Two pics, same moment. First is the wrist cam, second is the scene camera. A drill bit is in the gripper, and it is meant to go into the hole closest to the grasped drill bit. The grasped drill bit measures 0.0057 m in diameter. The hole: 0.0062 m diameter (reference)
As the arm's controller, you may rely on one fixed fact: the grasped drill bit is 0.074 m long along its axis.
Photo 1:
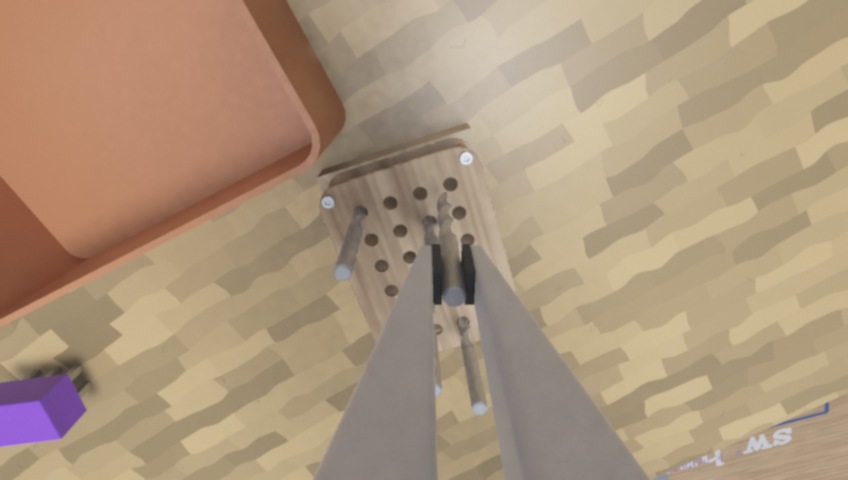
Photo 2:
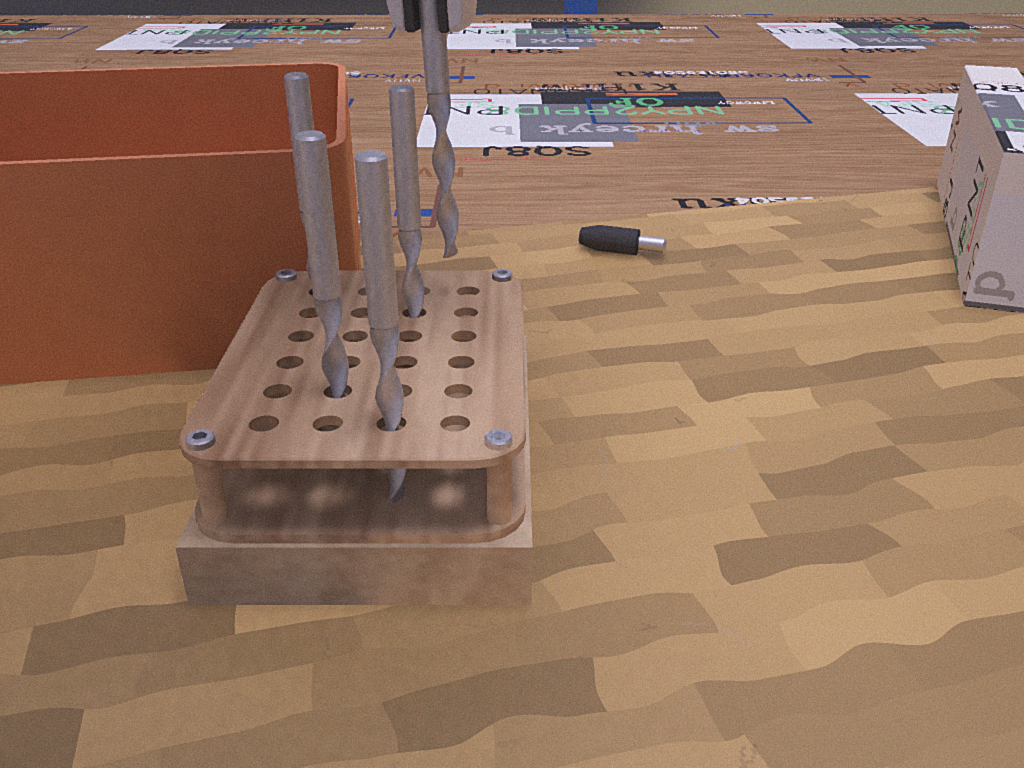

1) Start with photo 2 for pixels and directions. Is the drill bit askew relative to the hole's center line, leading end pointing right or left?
Right
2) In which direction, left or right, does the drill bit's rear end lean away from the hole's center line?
Left
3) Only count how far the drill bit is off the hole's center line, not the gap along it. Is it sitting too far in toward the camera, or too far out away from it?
Too far in toward the camera
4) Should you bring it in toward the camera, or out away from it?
Out away from it
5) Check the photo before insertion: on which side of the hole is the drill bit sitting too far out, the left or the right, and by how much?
The left, 4 mm
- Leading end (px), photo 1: (443, 198)
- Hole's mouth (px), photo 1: (450, 184)
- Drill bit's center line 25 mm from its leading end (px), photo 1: (446, 222)
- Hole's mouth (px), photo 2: (468, 291)
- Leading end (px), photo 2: (450, 254)
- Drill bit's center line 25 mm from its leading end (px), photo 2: (443, 158)
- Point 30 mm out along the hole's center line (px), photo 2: (465, 180)
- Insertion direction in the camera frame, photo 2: [0.00, 0.87, 0.50]
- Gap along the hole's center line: 11 mm
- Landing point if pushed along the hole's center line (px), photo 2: (452, 293)
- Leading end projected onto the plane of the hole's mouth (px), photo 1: (441, 190)
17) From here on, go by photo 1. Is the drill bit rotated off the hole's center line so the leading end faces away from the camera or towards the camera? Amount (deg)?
1° towards
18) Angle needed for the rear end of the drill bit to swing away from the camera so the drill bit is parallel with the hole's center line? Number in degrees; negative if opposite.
-1
